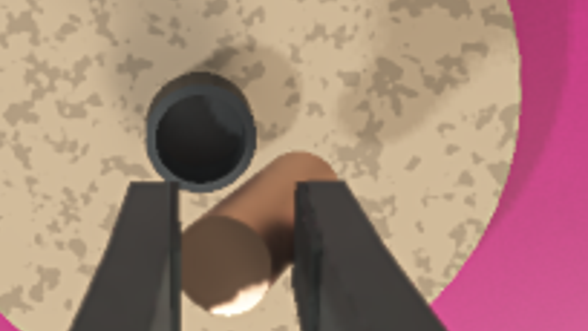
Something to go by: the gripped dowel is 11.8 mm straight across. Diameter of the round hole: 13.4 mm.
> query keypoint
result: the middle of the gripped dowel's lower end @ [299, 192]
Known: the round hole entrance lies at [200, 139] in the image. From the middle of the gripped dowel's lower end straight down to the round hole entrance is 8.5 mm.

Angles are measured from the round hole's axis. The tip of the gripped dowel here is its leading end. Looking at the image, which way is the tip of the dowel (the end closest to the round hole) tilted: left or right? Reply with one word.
right
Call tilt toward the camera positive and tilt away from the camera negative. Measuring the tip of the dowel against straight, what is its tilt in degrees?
-7°
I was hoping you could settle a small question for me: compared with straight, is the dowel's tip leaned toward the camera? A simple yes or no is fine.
No
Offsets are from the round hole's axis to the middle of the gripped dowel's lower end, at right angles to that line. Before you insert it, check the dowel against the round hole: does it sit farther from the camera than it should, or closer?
Farther
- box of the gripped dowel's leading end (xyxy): [259, 151, 341, 232]
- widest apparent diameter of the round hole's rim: 92 px
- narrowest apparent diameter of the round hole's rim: 89 px
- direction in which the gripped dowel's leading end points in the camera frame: [0.34, -0.27, 0.90]
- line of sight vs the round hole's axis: 14 degrees
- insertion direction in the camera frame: [0.02, -0.34, 0.94]
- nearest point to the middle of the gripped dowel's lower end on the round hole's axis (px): [202, 154]
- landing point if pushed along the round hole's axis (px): [294, 176]
